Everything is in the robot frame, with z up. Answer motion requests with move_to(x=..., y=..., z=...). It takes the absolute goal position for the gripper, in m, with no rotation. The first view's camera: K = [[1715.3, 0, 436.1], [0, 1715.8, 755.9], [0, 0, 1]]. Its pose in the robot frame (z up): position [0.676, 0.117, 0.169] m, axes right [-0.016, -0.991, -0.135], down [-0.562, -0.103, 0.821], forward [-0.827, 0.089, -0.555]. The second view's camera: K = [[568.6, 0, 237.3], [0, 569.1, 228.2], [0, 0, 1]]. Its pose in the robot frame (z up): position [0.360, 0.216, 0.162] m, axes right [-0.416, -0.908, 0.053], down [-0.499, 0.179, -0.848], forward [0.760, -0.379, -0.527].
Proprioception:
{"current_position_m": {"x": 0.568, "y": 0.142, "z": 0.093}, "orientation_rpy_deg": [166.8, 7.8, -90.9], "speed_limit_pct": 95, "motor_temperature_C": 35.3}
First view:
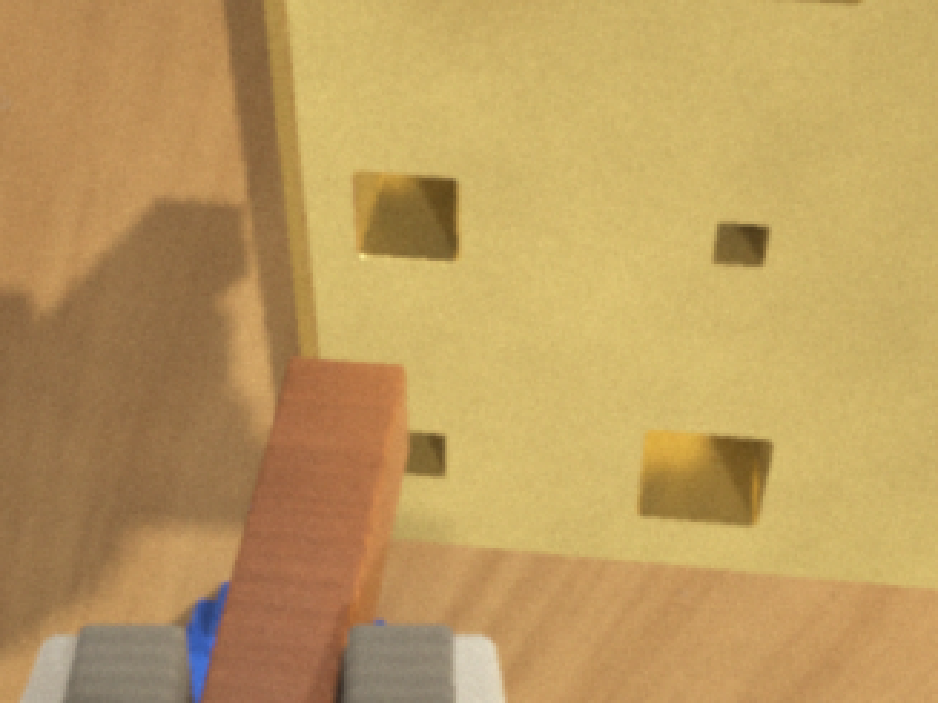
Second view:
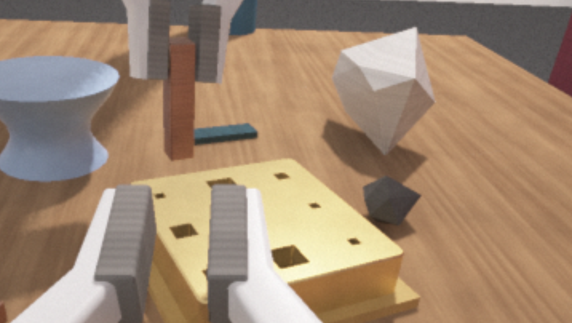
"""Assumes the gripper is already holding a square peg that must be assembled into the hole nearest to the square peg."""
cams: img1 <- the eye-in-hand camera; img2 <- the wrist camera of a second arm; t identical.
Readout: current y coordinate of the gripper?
0.142 m
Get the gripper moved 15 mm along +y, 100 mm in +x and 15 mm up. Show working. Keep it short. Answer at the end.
Now at {"x": 0.568, "y": 0.142, "z": 0.093}
Move by {"x": 0.100, "y": 0.015, "z": 0.015}
x: 0.568 + 0.100 = 0.668
y: 0.142 + 0.015 = 0.157
z: 0.093 + 0.015 = 0.108
Answer: move_to(x=0.668, y=0.157, z=0.108)
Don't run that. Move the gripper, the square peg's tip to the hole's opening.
move_to(x=0.561, y=0.142, z=0.060)
